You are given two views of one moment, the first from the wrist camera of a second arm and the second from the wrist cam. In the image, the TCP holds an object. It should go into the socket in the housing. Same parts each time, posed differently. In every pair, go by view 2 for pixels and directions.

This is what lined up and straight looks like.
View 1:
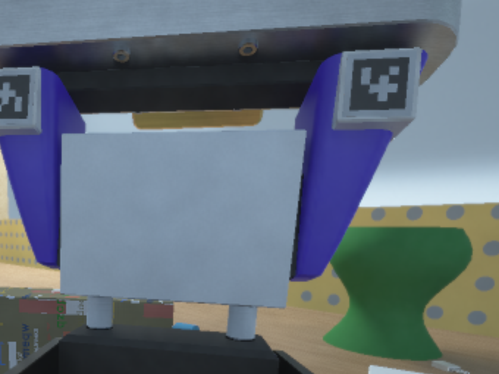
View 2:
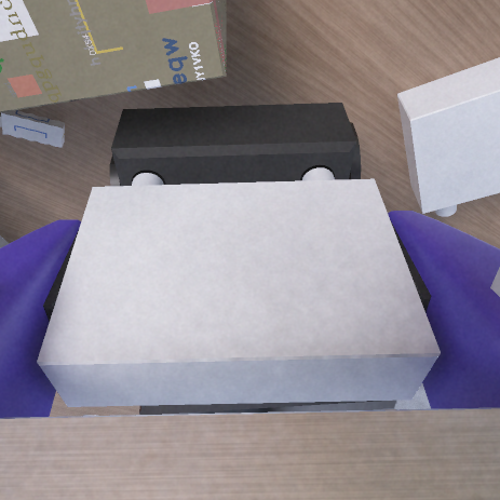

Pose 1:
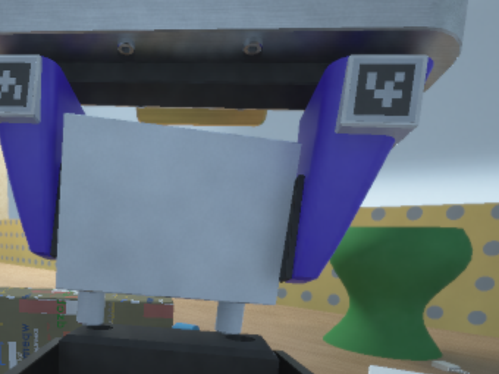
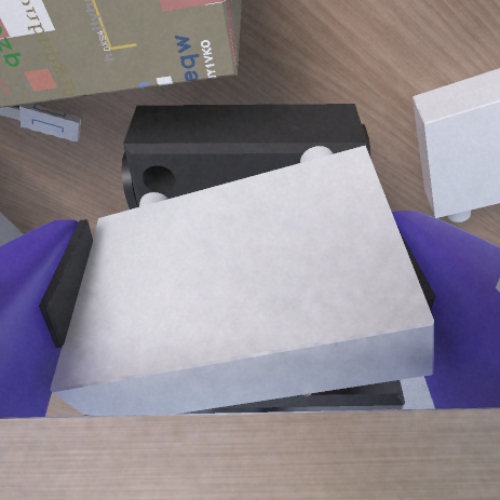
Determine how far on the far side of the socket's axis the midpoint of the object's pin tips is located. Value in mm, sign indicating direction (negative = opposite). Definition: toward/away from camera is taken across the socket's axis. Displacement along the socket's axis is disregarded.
-0.2
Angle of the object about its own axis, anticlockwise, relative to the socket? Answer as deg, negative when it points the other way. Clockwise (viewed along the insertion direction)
17
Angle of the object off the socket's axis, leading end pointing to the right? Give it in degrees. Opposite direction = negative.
-3

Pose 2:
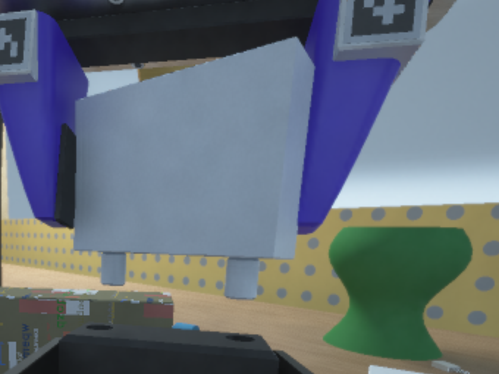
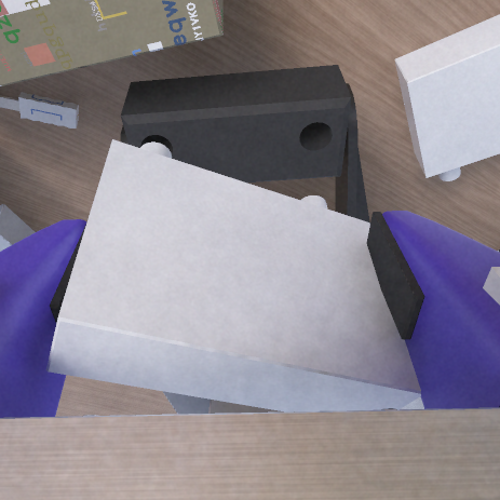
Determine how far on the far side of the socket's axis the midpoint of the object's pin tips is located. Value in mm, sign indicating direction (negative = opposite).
3.1
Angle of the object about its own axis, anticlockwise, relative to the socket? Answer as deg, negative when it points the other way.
-27
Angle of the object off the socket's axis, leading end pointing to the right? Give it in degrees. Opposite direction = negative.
0

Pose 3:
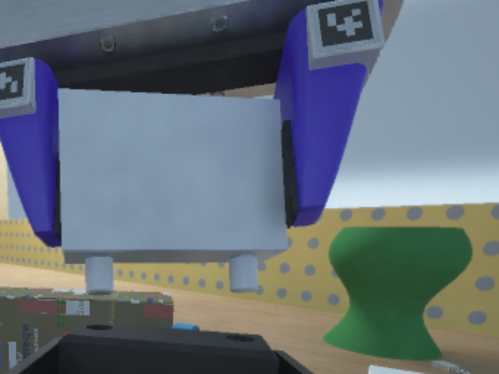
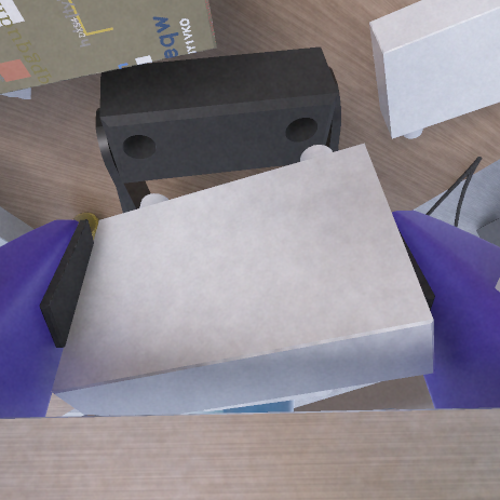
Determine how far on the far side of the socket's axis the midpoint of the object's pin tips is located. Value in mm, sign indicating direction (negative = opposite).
3.0
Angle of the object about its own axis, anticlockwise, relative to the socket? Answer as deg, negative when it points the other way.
18
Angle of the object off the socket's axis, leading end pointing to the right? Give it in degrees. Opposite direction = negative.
5

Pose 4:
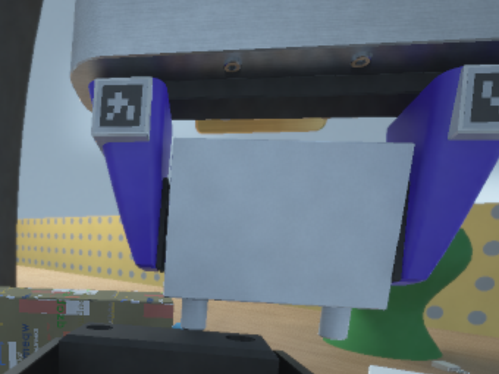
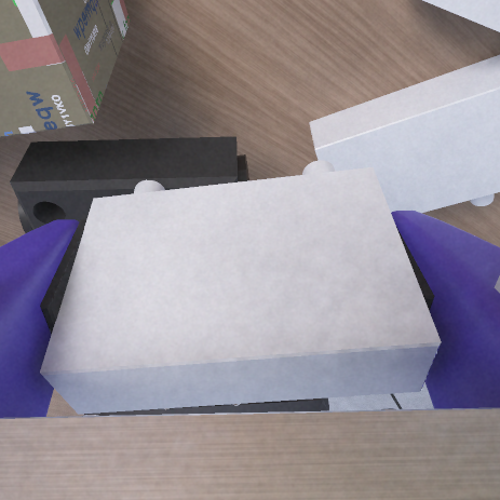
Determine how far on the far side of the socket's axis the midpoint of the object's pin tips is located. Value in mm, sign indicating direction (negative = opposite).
-15.8
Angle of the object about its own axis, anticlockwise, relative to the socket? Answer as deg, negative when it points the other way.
6
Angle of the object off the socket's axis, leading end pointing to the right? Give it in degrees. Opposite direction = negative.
0

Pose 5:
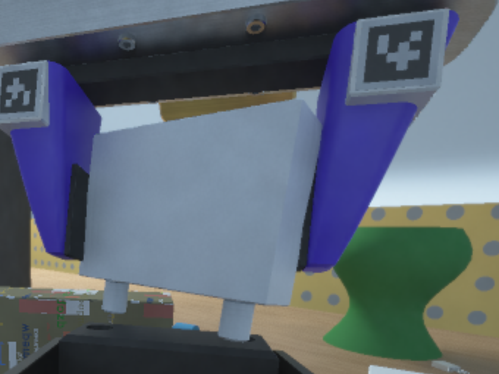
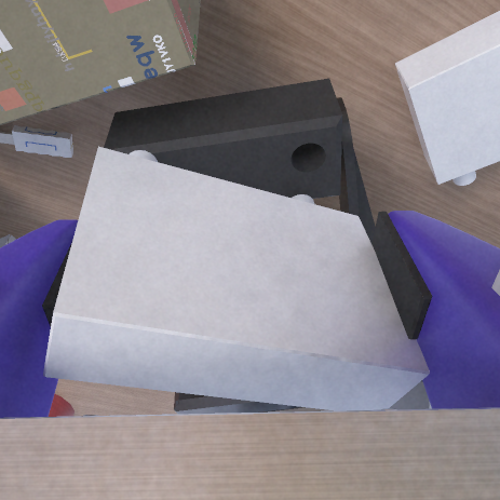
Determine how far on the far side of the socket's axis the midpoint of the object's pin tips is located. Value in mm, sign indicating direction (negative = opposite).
2.8
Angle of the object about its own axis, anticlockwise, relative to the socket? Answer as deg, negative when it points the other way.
-30
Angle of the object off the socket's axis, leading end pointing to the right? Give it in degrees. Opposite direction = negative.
-4
